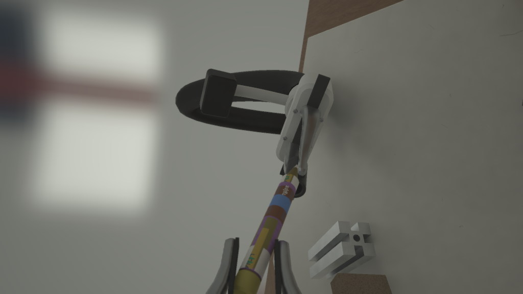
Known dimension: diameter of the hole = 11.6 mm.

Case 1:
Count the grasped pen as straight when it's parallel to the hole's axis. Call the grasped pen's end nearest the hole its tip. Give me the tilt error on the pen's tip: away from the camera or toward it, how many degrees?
Toward the camera, 6.3°
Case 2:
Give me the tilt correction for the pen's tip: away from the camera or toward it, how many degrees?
Away from the camera, 6.3°
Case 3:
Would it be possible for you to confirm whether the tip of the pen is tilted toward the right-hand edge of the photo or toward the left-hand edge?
It is tilted toward the right-hand edge.
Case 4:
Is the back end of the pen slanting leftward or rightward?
It slants leftward.
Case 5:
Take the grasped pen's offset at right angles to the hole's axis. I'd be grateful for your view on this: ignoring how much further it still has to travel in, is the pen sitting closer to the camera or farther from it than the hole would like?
closer
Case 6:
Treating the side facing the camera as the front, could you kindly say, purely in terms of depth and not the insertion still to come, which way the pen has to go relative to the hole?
Toward the back
